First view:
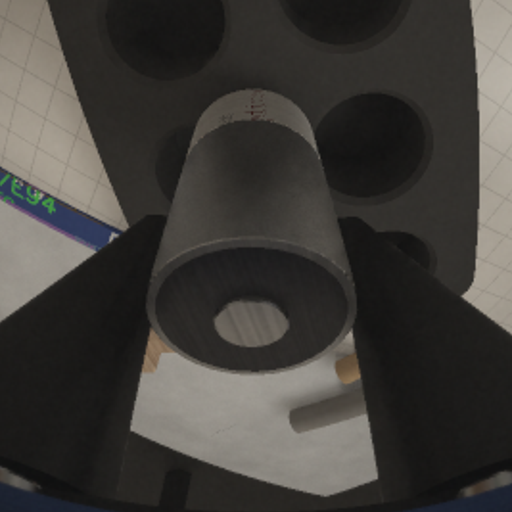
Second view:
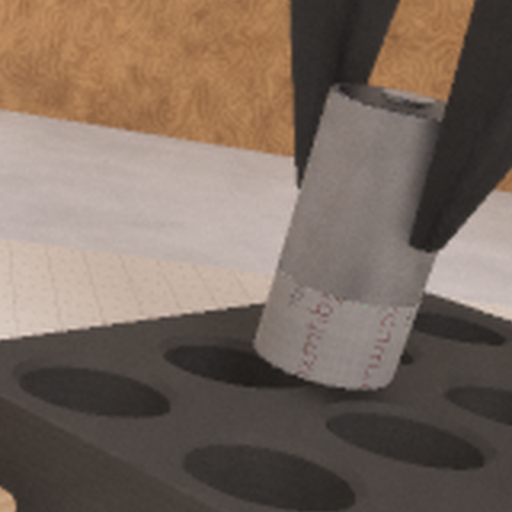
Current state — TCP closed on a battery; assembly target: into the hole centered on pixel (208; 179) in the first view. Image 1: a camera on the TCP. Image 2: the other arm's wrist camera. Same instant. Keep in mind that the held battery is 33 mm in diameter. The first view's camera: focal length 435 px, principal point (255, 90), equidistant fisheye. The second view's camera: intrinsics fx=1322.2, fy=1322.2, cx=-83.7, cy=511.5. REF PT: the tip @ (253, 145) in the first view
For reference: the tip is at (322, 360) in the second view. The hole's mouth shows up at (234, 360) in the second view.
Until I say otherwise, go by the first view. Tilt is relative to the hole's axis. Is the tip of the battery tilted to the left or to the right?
The tip is tilted to the left.
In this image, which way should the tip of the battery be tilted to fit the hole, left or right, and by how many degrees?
Right, 4.1 degrees
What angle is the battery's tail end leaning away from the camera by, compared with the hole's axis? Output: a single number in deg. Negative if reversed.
-1.1
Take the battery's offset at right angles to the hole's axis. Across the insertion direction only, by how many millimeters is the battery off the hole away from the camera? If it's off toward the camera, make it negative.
-17.3 mm
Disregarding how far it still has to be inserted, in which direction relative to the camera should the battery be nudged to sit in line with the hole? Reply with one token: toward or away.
away
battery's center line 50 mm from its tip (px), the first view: (251, 272)
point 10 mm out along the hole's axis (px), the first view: (202, 197)
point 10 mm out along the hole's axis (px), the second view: (243, 321)
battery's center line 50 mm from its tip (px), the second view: (390, 152)
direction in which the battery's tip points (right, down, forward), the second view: [-0.15, 0.86, 0.49]
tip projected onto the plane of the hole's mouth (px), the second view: (317, 378)
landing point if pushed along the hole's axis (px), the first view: (254, 138)
